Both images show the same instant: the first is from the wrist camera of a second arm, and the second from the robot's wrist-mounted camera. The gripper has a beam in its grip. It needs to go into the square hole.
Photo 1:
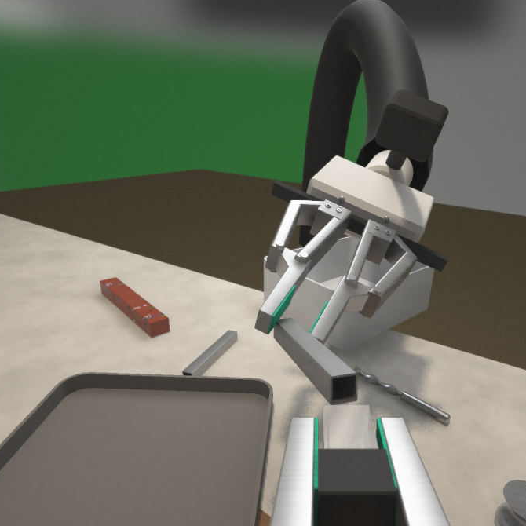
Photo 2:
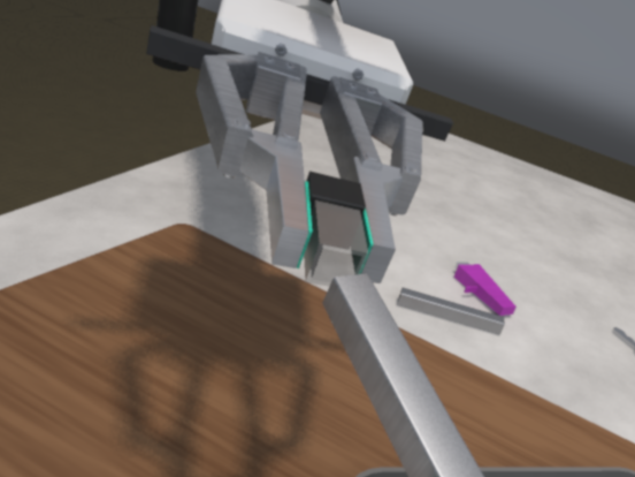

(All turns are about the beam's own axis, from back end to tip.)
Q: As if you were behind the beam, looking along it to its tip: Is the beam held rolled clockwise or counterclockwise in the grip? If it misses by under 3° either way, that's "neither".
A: clockwise
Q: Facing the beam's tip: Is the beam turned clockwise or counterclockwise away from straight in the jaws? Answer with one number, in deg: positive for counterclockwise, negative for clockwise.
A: 27
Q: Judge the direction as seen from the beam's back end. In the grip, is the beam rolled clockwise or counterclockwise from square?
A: clockwise
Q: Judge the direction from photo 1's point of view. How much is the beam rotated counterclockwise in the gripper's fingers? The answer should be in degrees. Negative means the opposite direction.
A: 27
